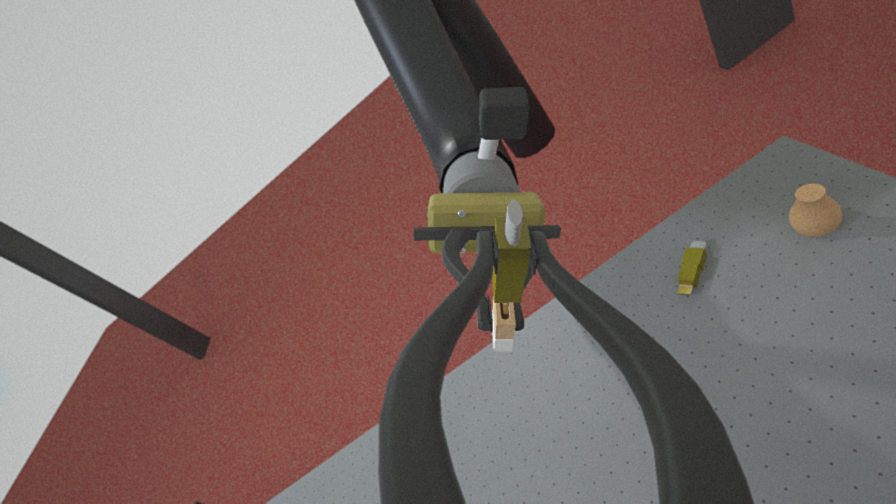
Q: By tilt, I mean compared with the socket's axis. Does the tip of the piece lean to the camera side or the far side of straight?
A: It leans to the far side, by 3°.
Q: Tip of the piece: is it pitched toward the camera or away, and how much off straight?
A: Away, 3°
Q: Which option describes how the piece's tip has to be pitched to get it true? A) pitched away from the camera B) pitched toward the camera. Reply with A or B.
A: B
